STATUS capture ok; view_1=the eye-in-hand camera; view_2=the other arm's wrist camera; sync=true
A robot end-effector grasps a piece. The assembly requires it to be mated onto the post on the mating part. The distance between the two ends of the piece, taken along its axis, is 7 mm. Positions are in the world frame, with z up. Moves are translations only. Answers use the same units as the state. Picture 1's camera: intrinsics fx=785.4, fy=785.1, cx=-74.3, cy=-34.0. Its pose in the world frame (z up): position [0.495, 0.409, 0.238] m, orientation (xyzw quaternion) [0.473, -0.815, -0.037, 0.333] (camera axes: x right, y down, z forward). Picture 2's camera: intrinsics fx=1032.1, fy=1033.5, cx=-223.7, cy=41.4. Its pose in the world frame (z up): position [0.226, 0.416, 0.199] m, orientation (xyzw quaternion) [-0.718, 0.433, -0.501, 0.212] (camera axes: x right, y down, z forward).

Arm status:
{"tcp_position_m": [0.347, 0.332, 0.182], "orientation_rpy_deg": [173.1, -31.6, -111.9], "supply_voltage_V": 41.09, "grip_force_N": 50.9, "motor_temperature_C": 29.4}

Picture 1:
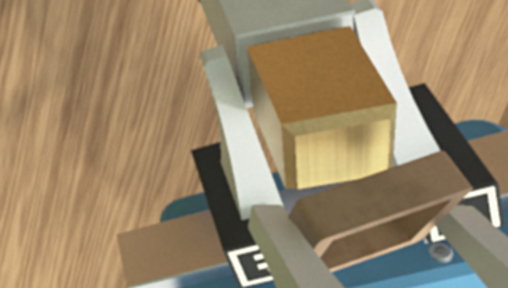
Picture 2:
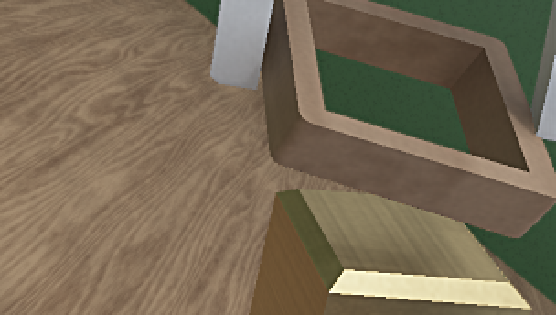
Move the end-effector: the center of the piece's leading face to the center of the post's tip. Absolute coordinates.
[0.343, 0.321, 0.173]

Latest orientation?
[173.1, -31.6, -111.9]
